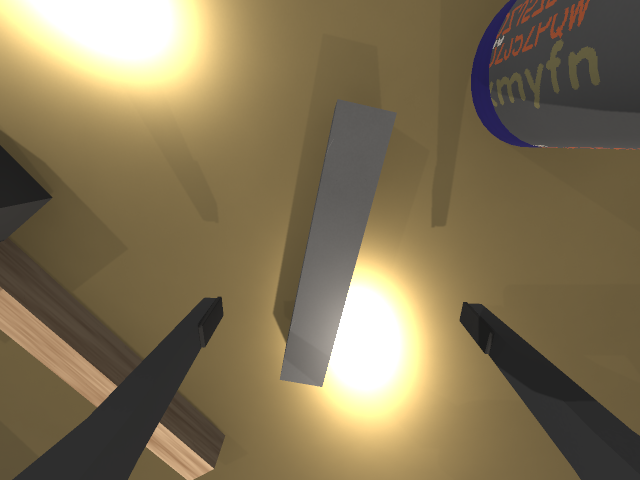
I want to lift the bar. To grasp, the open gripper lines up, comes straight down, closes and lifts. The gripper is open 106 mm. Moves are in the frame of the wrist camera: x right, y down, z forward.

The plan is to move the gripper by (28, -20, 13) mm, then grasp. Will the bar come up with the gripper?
Yes

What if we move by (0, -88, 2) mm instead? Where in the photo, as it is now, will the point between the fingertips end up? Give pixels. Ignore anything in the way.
(342, 113)

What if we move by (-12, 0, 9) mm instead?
(314, 303)

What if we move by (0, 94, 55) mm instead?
(335, 434)

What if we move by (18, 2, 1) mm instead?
(380, 312)

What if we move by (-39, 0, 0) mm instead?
(253, 308)

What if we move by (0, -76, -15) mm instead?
(344, 124)

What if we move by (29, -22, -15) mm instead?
(417, 262)
